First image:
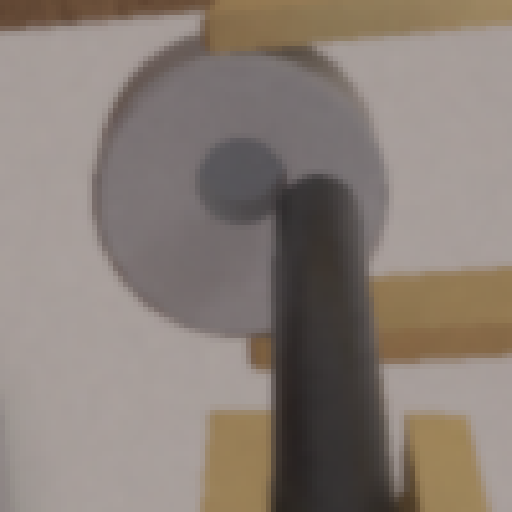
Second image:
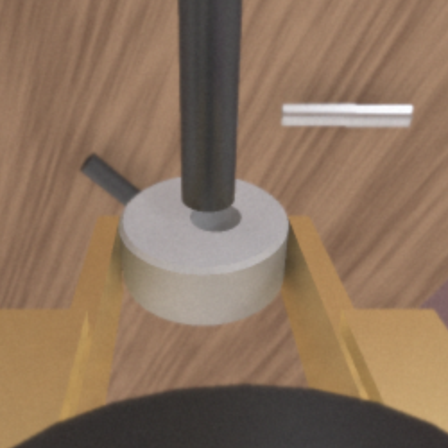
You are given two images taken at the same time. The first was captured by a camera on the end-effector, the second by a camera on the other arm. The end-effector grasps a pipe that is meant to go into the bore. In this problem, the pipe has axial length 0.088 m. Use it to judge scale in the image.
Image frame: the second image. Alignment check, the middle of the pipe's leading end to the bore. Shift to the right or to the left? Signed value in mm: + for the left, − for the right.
-1.7
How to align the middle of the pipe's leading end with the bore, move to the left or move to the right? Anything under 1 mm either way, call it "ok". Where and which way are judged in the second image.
Right
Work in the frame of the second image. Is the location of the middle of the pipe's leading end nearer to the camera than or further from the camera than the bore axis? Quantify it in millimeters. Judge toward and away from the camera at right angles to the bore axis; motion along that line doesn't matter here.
9.5 mm nearer
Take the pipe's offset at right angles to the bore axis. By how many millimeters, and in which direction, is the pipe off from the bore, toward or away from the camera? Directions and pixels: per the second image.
9.5 mm toward the camera
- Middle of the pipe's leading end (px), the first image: (317, 217)
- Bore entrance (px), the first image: (241, 182)
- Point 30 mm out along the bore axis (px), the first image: (244, 263)
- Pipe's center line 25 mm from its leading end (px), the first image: (321, 289)
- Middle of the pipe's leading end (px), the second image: (208, 197)
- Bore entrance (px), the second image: (215, 216)
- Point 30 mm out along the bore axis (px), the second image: (216, 97)
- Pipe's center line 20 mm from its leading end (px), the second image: (209, 109)
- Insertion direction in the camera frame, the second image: [0.03, 0.82, 0.57]
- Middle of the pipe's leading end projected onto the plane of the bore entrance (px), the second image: (208, 241)
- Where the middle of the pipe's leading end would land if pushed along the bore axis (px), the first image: (313, 188)
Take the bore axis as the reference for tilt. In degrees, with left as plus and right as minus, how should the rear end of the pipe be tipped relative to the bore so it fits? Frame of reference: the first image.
-2°
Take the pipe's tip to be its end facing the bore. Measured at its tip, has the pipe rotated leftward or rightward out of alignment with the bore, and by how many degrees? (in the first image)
Rightward, 2°
